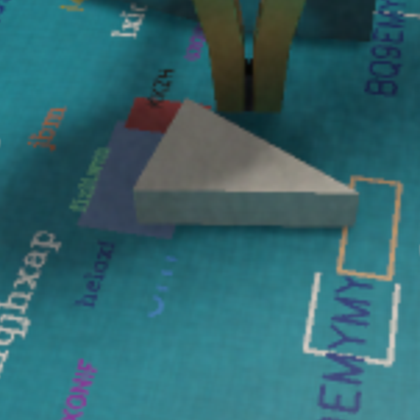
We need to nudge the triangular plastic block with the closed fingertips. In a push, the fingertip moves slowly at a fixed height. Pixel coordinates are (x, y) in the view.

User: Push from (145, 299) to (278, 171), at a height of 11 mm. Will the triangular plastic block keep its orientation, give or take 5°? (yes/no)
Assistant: no
